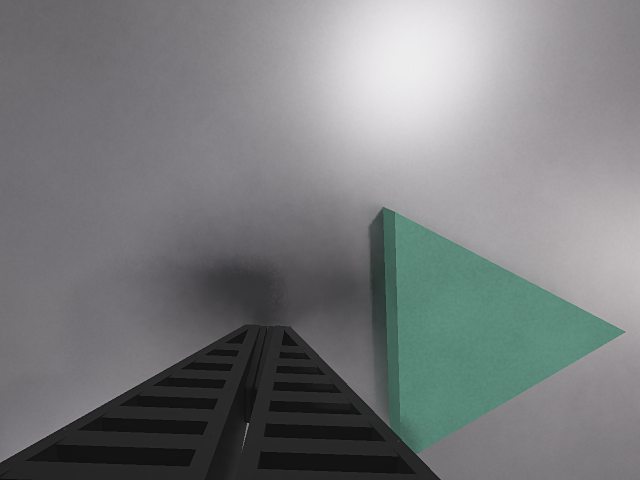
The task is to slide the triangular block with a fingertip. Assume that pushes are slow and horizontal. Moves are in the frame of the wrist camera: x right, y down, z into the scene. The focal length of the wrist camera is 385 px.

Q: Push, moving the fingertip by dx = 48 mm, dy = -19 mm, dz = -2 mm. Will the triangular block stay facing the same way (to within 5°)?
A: No.
